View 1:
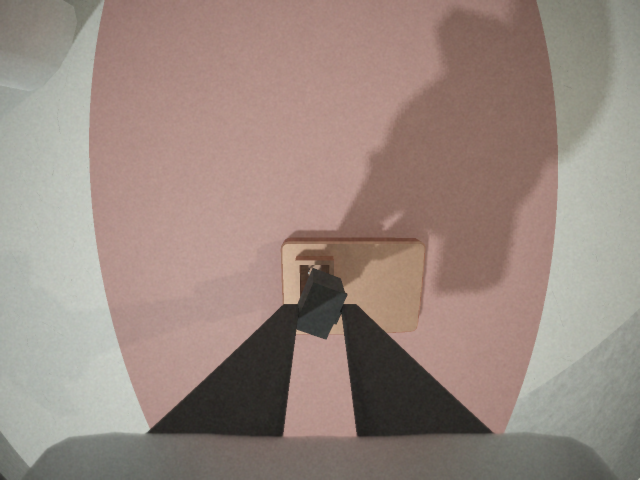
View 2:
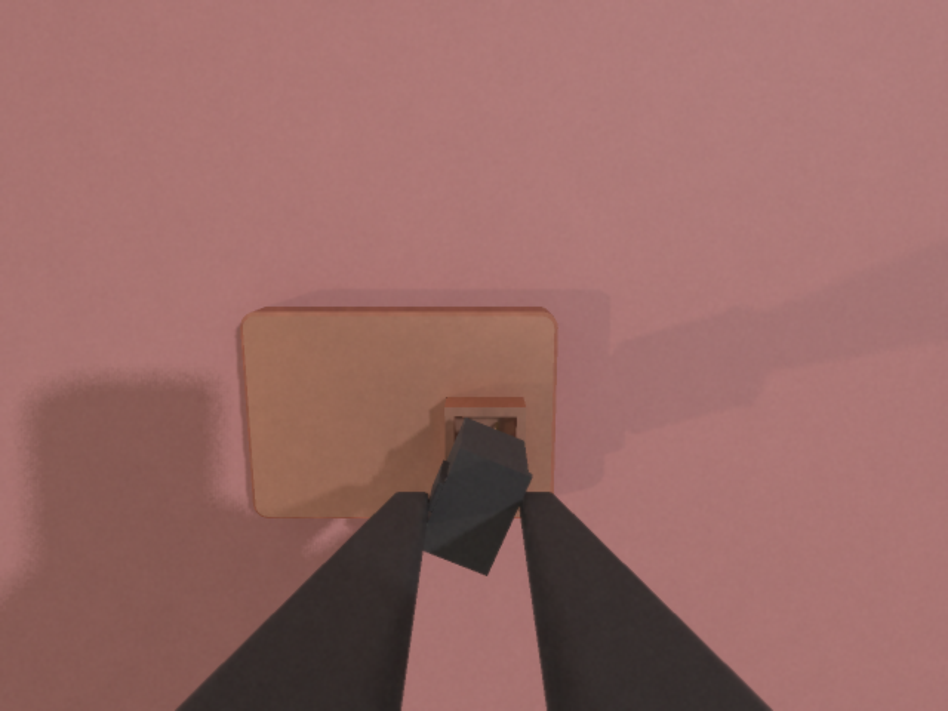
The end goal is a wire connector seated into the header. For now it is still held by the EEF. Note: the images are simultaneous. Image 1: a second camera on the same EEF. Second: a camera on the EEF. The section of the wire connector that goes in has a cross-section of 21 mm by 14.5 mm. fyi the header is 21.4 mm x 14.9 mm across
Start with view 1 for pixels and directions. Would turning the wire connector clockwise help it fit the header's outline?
No.
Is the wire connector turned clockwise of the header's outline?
Yes.
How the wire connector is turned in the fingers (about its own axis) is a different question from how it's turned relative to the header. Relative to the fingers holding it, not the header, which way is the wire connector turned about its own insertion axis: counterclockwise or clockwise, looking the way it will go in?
Clockwise
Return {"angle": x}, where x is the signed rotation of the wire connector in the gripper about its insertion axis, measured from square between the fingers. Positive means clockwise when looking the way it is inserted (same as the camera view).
{"angle": 22}
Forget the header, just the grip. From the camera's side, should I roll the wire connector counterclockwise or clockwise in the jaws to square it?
counterclockwise
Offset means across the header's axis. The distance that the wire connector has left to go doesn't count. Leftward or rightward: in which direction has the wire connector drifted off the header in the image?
Rightward
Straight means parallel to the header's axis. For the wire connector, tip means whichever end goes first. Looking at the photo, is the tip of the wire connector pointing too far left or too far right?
It's pointing too far left.
